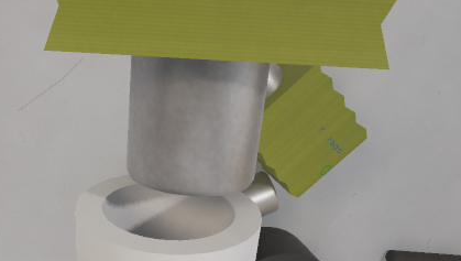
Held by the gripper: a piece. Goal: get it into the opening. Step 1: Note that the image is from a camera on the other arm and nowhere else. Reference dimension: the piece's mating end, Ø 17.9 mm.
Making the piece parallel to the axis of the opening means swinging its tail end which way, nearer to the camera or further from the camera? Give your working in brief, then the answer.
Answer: Tip at (189, 176)
20 mm back along its center line: (203, 23)
If it were straight, that would be at (202, 25)
The difference has a component of 2.7 px further from the camera
At about 1.34 px/mm, that's 2.7 / 1.34 = 2.0 mm
Its tail end leans asin(2.0 / 20) = 6° that way, so its tip points nearer to the camera
So: nearer
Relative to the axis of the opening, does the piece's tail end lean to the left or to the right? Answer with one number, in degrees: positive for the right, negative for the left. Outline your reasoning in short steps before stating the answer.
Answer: Tip at (189, 176)
20 mm back along its center line: (203, 23)
If it were straight, that would be at (202, 25)
The difference has a component of 0.9 px to the right
At about 8.04 px/mm, that's 0.9 / 8.04 = 0.1 mm
Its tail end leans asin(0.1 / 20) = 0° that way
So: 0
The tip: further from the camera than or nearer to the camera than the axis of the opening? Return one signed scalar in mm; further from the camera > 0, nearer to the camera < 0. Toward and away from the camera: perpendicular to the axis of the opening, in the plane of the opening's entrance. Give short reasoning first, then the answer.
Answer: Tip at (189, 176), opening at (168, 208)
Gap along the axis ≈ 2.9 mm
Pushed straight in, it lands at (187, 195)
Its miss has a component of 13.9 px further from the camera
Scale that way ≈ 3.03 px/mm
Offset = 13.9 / 3.03 = 4.6 mm
So: 4.6
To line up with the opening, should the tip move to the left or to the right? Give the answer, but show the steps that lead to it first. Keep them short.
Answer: Tip at (189, 176), opening at (168, 208)
Gap along the axis ≈ 2.9 mm
Pushed straight in, it lands at (187, 195)
Its miss has a component of 18.2 px to the right
Scale that way ≈ 7.17 px/mm
Offset = 18.2 / 7.17 = 2.5 mm
So: left
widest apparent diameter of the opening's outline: 133 px
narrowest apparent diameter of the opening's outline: 58 px
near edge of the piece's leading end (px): (188, 195)
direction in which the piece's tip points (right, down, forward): [-0.06, 0.90, 0.43]
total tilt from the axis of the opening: 6 degrees
